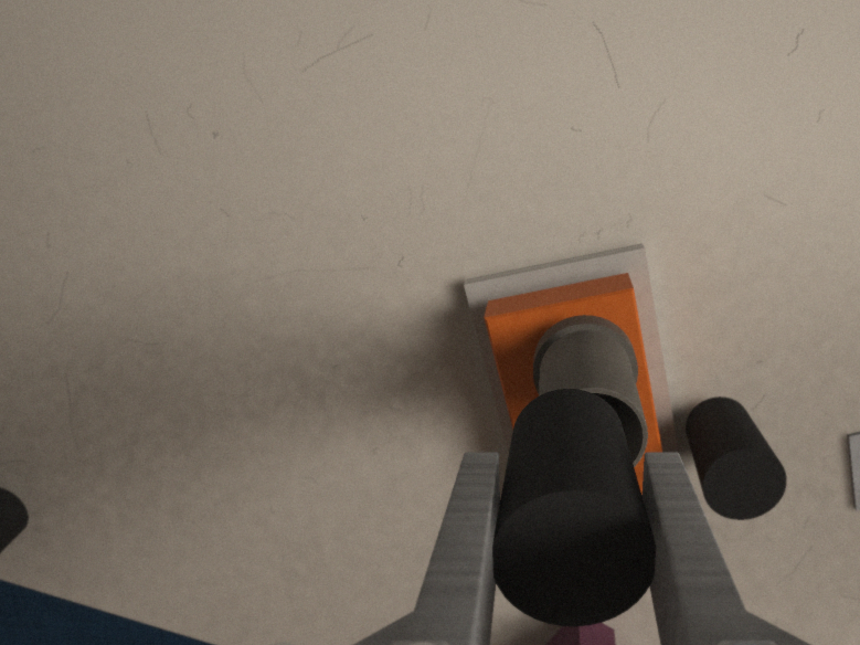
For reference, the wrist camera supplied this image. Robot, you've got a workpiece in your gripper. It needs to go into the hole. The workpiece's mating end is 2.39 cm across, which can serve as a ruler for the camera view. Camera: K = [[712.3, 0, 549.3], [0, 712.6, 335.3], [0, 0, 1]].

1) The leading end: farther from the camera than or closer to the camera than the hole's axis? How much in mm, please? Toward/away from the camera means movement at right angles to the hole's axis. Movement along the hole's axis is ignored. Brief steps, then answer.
Leading end at x=568, y=439, hole at x=592, y=438
Gap along the axis ≈ 26.3 mm
Pushed straight in, it lands at x=565, y=383
Its miss has a component of 56.9 px closer to the camera
Scale that way ≈ 3.74 px/mm
Offset = 56.9 / 3.74 = 15.2 mm
So: 15.2 mm closer

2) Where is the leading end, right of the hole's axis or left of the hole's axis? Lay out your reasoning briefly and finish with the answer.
Leading end at x=568, y=439, hole at x=592, y=438
Gap along the axis ≈ 26.3 mm
Pushed straight in, it lands at x=565, y=383
Its miss has a component of 22.8 px left
Scale that way ≈ 4.19 px/mm
Offset = 22.8 / 4.19 = 5.4 mm
So: left
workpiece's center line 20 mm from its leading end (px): x=570, y=496
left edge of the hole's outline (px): x=543, y=442
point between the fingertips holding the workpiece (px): x=570, y=495
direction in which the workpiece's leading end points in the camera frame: [0.00, -0.36, 0.93]
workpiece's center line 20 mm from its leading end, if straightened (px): x=570, y=496
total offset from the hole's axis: 16.2 mm
